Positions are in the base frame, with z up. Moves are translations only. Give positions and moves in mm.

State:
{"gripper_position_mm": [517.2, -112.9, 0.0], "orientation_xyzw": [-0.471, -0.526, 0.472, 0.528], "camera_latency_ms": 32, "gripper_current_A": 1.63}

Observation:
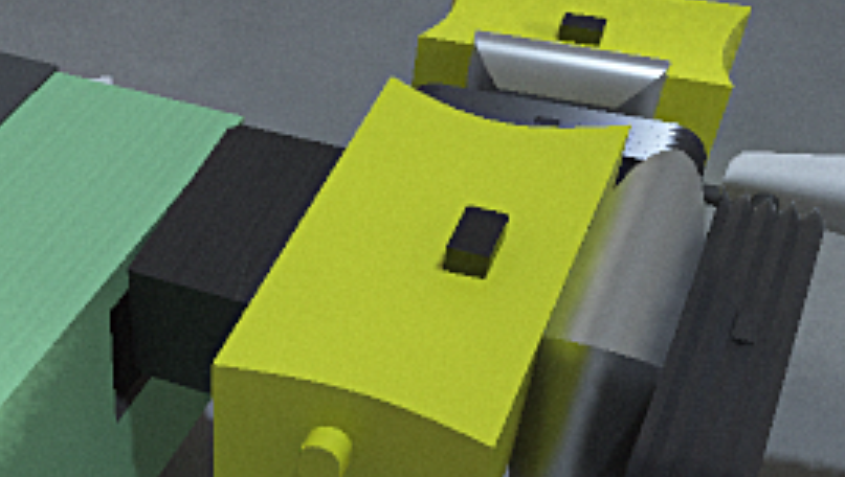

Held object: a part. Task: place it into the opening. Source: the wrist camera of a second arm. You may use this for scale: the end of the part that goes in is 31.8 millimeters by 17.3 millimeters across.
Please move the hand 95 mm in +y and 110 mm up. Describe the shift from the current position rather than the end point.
[0.0, 95.0, 110.0]
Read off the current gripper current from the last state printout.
1.63 A
